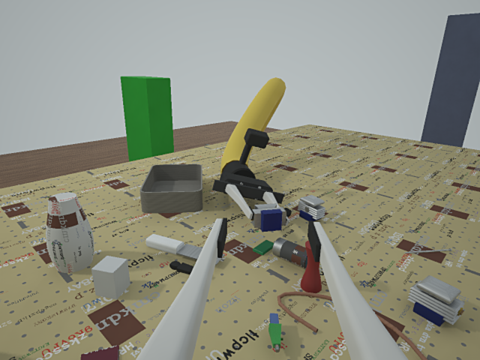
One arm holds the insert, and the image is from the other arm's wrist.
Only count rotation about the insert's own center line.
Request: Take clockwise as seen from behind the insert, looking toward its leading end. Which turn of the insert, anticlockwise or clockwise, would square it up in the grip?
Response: anticlockwise
